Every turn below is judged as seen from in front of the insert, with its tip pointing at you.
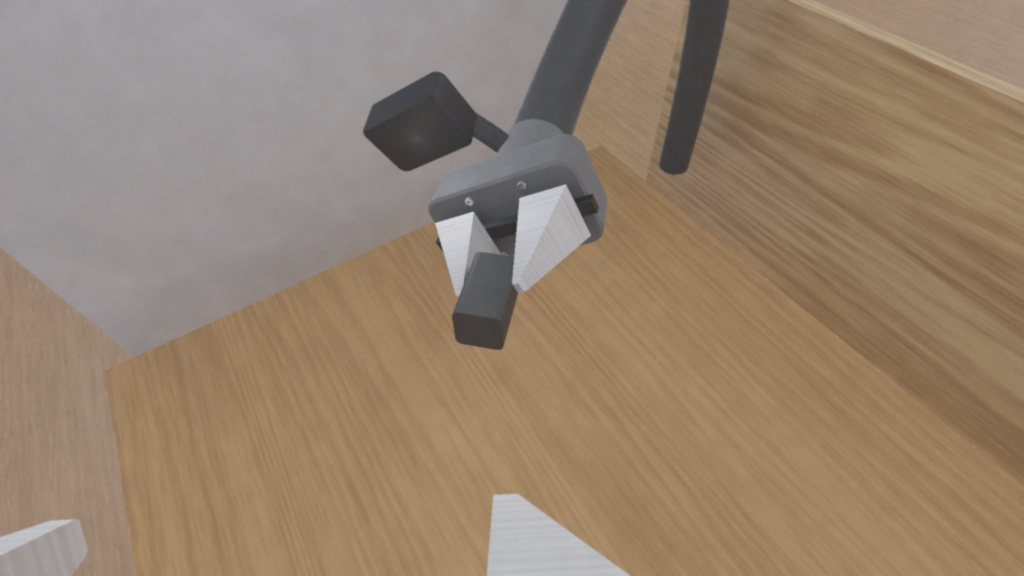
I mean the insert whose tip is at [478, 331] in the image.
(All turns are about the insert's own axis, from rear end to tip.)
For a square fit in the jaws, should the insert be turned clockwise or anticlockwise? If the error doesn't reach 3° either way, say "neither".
Anticlockwise
